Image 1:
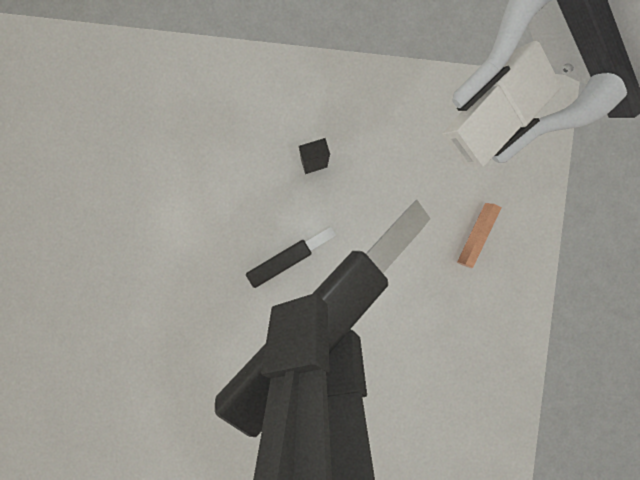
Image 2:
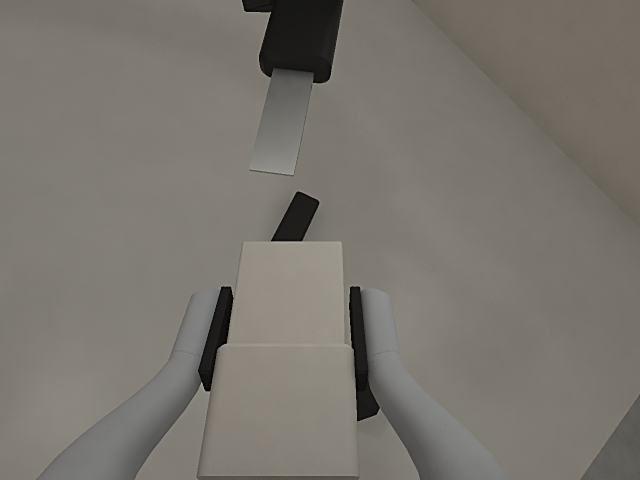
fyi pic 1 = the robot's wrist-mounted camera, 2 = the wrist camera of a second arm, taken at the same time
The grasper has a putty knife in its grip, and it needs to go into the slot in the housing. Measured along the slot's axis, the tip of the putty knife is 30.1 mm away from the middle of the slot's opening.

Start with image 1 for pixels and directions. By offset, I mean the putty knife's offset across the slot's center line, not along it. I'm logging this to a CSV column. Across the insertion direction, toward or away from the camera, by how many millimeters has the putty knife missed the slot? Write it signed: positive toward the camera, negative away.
-6.7

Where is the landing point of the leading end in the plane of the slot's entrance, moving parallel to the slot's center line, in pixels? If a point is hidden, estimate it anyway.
(466, 162)

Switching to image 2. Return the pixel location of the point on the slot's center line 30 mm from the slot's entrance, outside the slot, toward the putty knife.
(298, 165)

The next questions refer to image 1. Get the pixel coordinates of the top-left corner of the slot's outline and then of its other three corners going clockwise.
(450, 138), (456, 137), (473, 162), (467, 162)

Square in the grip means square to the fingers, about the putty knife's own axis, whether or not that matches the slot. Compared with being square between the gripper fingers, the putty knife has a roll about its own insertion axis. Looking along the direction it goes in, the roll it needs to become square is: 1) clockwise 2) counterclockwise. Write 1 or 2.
1

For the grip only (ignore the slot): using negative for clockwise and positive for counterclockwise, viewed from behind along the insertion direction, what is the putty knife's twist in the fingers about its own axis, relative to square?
21.8°

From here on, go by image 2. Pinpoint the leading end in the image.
(271, 173)

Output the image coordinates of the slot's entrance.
(293, 253)

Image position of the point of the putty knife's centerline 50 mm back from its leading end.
(299, 47)

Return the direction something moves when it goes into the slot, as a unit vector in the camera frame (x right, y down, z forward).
[0.00, 0.80, -0.59]

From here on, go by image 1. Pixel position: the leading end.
(423, 209)

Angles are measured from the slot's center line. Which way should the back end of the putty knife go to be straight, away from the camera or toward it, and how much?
Away from the camera, 15.4 degrees.

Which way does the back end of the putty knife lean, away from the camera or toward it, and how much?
Toward the camera, 15.4 degrees.

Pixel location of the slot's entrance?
(462, 150)

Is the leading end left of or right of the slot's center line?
Right

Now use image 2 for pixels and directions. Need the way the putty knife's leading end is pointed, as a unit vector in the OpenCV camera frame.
[-0.14, 0.91, -0.39]

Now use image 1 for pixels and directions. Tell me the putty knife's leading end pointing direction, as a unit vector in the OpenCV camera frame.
[0.69, -0.70, 0.17]

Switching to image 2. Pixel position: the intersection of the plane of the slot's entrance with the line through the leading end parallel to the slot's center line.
(261, 261)

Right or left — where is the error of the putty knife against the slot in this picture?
Left

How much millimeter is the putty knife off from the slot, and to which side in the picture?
7.4 mm to the left
